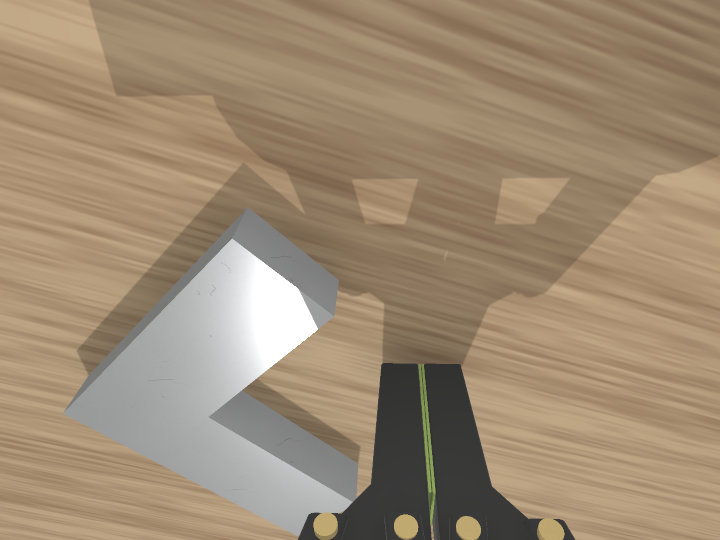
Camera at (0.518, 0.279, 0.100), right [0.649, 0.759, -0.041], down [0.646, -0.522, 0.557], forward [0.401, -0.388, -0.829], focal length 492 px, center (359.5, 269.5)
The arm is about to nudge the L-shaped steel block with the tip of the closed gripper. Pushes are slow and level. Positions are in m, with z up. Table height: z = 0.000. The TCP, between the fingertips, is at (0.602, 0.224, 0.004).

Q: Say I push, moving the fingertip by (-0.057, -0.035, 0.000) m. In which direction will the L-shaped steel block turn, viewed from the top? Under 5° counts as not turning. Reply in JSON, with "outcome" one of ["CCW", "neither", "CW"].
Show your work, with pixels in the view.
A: The push goes from (420, 379) to (173, 314).
In the view, it goes mostly left.
The center of mass is at (225, 401). Projected to the push's height, it's at (228, 394).
The push's line passes above the center of mass.
Pushing left, above the center of mass, turns it counterclockwise.
Answer: {"outcome": "CCW"}

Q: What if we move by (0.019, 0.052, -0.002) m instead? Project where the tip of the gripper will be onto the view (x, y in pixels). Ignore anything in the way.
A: (631, 326)
